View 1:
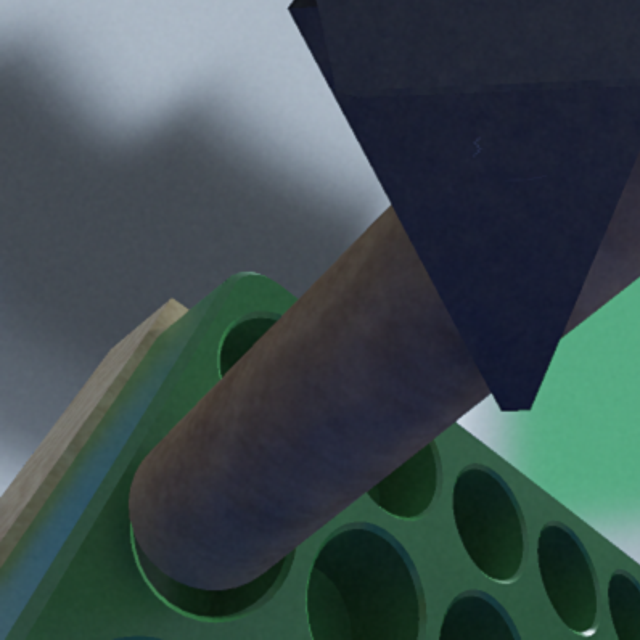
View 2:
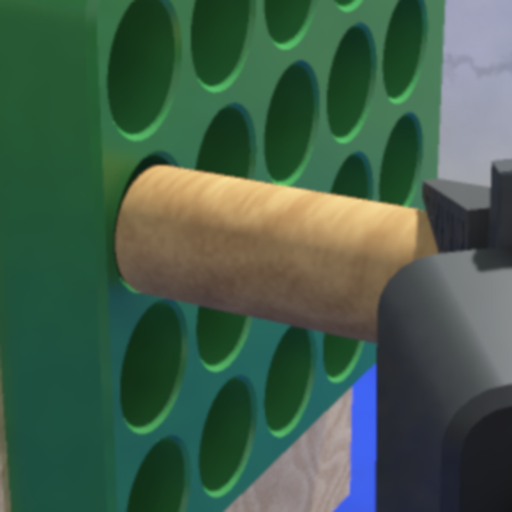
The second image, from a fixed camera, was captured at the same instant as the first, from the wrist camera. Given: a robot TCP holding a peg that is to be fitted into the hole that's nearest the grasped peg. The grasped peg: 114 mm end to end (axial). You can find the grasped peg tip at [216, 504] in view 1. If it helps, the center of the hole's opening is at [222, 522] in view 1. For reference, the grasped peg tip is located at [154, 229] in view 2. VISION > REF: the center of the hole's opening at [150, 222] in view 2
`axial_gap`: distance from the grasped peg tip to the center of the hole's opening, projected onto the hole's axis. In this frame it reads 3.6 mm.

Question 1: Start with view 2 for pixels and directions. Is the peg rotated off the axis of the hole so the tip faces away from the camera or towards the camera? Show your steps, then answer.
Tip at [154, 229]
50 mm back along its center line: [330, 264]
If it were straight, that would be at [342, 267]
The difference has a component of 10.6 px towards the camera
At about 1.66 px/mm, that's 10.6 / 1.66 = 6.4 mm
Its back end leans asin(6.4 / 50) = 7° that way, so its tip points away from the camera
Answer: away

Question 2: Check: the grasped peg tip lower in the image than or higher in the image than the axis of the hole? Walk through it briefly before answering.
Tip at [154, 229], hole at [150, 222]
Gap along the axis ≈ 3.6 mm
Pushed straight in, it lands at [141, 227]
Its miss has a component of 6.7 px down in the image
Scale that way ≈ 4.13 px/mm
Offset = 6.7 / 4.13 = 1.6 mm
Answer: lower

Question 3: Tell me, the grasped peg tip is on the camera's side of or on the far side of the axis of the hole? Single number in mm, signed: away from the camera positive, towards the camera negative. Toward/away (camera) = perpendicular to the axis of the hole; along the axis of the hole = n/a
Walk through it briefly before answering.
View 2: tip at [154, 229], hole at [150, 222]
View 1: tip at [216, 504], hole at [222, 522]
Let g be the gap along the axis, d the offset away from view 2's camera, and s the offset downward in view 2
s ≈ 1.6 mm
In view 2 it looks 1.4 mm out along the axis: 0.88 g + 0.47 d = 1.4
In view 1 it looks -3.5 mm across the axis (down is positive): 0.98 d + 0.18 s = -3.5
Solving: g = 3.7 mm, d = -3.9 mm
Answer: -3.9
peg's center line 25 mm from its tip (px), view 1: [291, 436]
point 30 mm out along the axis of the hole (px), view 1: [326, 460]
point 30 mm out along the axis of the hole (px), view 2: [259, 243]
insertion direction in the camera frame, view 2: [-0.89, -0.22, 0.40]
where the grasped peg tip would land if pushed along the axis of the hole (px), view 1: [204, 511]

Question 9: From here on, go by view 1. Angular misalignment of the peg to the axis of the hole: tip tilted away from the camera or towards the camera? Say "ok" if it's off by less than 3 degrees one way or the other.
ok
